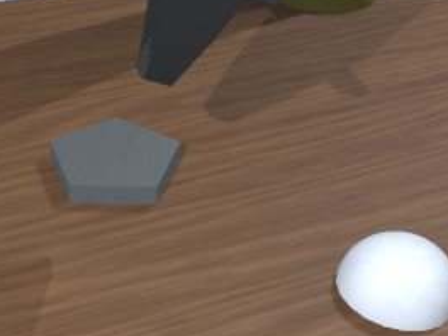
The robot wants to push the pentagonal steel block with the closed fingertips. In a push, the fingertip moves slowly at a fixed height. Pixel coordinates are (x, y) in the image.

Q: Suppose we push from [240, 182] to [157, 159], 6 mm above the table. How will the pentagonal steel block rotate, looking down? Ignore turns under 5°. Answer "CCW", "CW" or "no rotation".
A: CCW
